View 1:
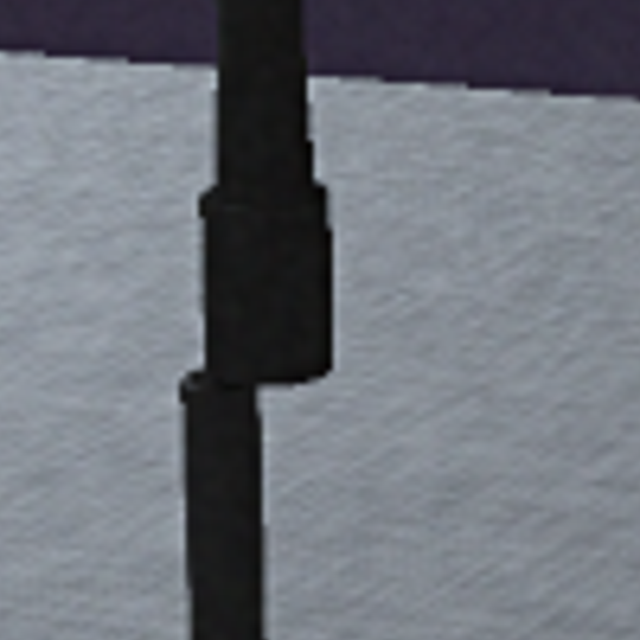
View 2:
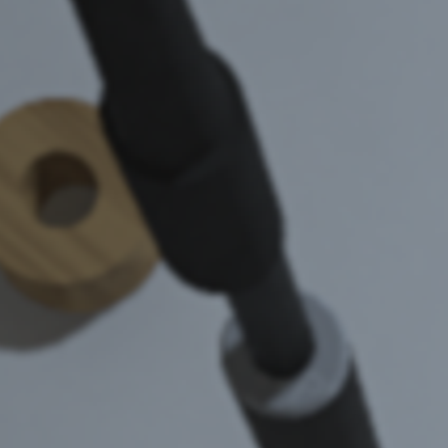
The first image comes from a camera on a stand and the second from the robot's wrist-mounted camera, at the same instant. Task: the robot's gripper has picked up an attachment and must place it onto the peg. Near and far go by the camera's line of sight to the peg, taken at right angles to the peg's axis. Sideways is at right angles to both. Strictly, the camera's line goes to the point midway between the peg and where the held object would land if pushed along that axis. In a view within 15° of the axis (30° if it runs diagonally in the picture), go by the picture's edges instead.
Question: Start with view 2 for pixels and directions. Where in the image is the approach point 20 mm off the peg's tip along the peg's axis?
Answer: (162, 29)

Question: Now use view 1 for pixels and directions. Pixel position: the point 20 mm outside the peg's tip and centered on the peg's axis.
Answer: (213, 169)

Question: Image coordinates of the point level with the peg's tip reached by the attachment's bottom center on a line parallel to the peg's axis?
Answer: (269, 371)

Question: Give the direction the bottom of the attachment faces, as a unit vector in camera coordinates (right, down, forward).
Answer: [0.09, 0.93, 0.35]

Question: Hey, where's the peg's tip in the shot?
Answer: (219, 375)

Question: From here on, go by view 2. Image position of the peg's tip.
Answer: (220, 182)

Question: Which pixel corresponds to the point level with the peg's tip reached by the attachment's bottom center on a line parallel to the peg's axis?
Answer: (221, 233)

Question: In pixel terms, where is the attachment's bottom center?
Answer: (220, 232)

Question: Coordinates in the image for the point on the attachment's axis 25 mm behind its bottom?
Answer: (145, 43)

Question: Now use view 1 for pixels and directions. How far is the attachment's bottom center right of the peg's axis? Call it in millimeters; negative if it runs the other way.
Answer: 4.7

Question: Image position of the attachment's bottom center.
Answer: (269, 370)

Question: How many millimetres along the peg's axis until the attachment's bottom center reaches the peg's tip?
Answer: 0.1 mm

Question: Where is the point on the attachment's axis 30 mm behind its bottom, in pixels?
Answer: (260, 59)
